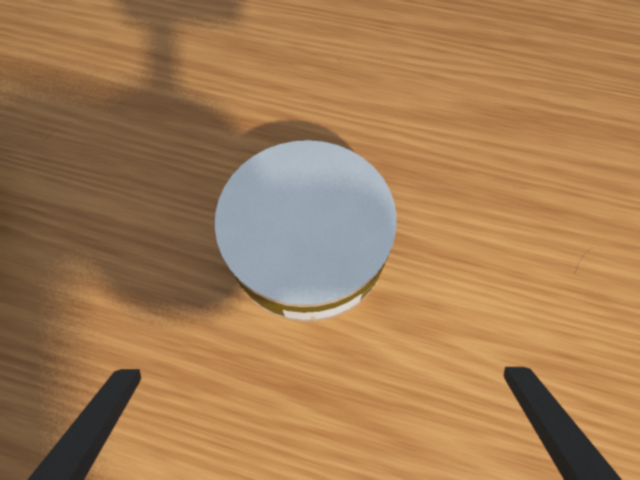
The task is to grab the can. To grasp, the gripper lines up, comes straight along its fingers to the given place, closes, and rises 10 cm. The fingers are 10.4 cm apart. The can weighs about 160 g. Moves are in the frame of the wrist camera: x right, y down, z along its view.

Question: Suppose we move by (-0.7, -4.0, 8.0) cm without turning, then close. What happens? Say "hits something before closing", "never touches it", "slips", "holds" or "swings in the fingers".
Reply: holds

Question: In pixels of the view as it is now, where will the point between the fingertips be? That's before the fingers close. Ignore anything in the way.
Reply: (307, 235)

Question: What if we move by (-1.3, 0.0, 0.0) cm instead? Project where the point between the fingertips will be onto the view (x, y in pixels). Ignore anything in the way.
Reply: (277, 372)

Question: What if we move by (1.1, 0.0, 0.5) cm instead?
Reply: (357, 367)

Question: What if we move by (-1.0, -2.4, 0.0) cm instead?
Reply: (288, 290)
